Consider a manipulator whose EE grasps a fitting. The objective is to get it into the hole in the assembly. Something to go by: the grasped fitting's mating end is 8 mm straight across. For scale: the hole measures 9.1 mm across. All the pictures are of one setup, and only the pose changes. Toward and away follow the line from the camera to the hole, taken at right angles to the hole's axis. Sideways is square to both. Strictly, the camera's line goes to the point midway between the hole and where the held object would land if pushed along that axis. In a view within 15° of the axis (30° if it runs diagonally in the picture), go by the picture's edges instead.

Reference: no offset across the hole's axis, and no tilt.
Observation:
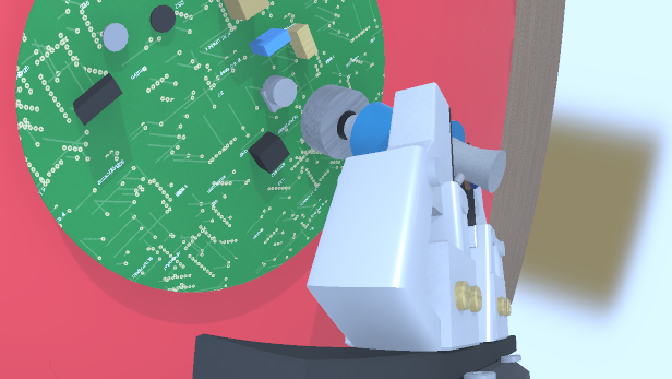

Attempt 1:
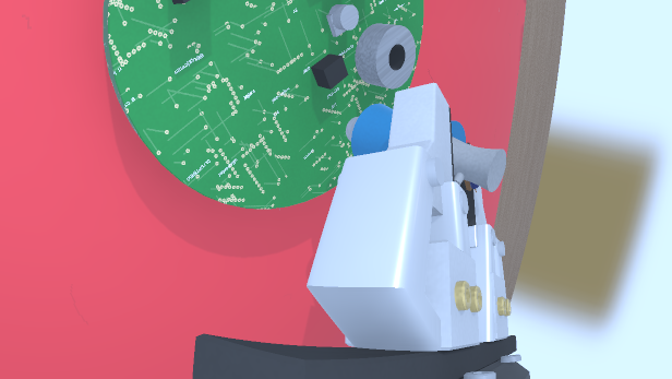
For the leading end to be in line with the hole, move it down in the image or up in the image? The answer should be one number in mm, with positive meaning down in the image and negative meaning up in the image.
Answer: -25.5
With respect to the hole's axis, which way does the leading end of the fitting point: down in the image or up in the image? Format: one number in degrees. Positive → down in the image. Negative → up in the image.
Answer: 1
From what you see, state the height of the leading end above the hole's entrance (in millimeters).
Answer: 2.3

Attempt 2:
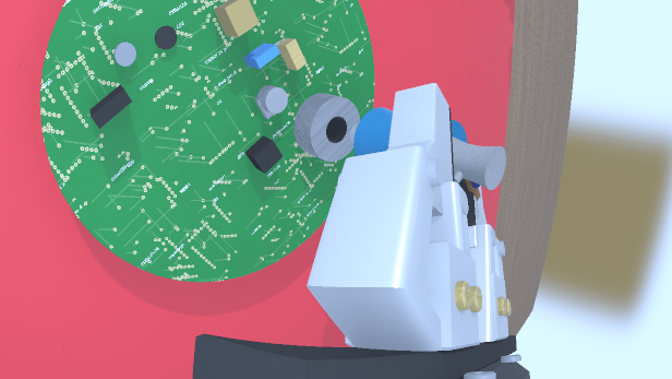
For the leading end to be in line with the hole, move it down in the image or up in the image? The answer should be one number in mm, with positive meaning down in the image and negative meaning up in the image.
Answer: 1.0
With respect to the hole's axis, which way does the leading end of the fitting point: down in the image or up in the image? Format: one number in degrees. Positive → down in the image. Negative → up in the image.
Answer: 1
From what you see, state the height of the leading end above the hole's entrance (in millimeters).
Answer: 11.4

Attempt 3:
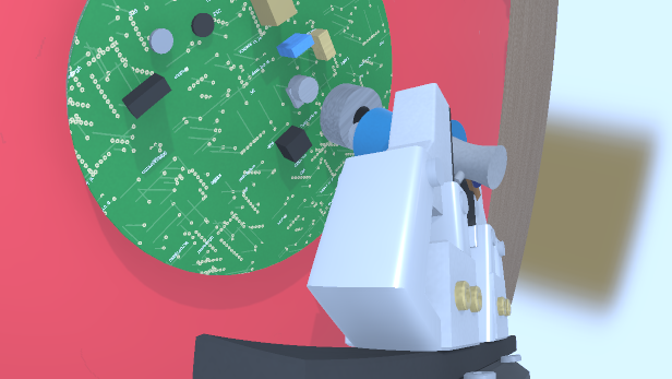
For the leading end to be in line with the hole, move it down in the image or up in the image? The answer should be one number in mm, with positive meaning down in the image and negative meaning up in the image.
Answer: -5.1
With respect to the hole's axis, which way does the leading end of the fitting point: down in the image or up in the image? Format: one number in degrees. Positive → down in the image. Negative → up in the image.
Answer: 2
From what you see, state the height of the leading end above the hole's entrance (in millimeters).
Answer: 7.6

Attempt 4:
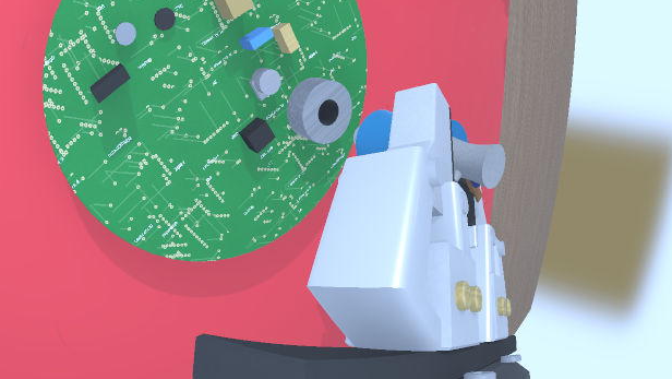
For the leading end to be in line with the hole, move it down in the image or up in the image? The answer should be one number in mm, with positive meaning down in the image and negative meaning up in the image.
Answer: -4.2
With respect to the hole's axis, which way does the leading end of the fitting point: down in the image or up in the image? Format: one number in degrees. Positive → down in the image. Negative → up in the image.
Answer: 3
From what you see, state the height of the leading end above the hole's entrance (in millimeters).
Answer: 16.8

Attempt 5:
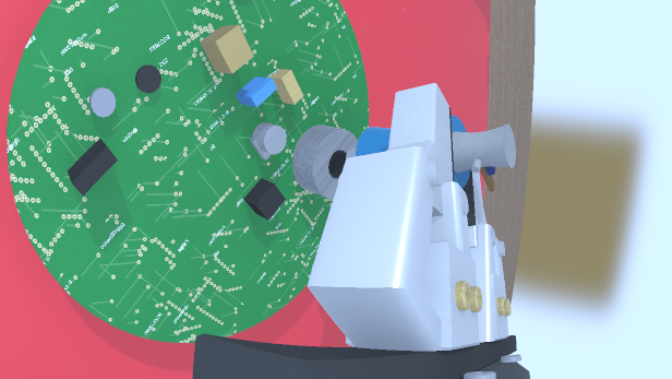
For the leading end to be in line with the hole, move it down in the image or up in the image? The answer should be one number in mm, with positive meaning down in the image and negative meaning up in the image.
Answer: 2.1
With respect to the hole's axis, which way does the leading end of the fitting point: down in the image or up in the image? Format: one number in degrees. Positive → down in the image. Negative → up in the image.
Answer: 14
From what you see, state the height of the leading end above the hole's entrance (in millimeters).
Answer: 6.3

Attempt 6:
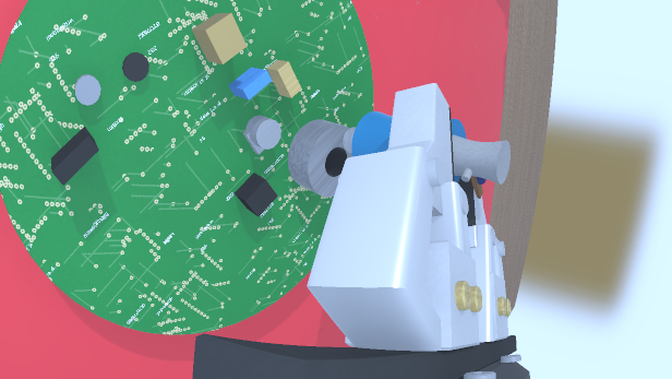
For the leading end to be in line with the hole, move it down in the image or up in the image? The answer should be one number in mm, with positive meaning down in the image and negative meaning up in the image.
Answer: 7.6
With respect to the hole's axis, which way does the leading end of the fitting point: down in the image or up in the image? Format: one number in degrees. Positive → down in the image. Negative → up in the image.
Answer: 6
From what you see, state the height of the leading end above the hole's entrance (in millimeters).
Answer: 0.9

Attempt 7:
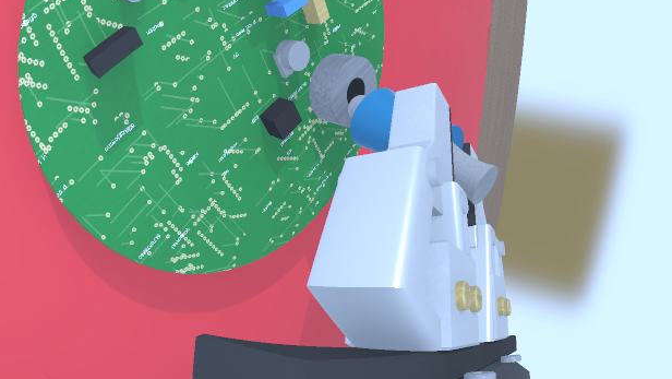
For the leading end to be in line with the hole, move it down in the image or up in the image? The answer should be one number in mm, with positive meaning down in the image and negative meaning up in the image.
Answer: -4.0
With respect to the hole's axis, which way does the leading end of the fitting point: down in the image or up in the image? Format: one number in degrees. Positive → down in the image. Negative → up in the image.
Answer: -14
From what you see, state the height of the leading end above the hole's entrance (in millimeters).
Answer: 1.3
